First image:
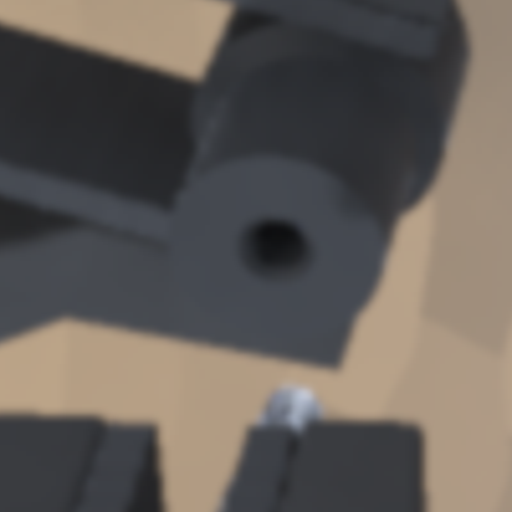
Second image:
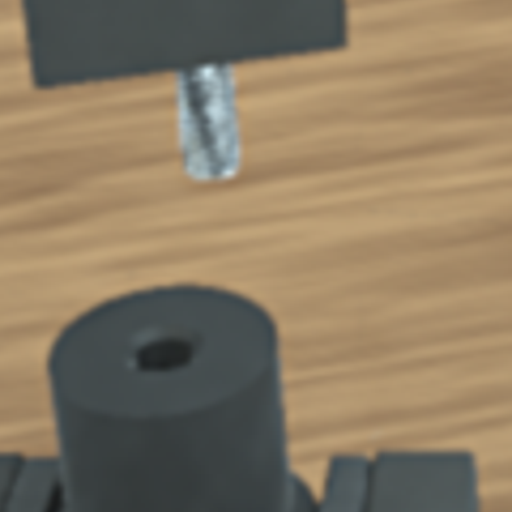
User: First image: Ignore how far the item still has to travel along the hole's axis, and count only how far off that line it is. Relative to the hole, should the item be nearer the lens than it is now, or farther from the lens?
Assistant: Nearer
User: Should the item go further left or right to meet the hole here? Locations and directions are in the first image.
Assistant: left
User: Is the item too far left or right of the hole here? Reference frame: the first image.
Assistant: right
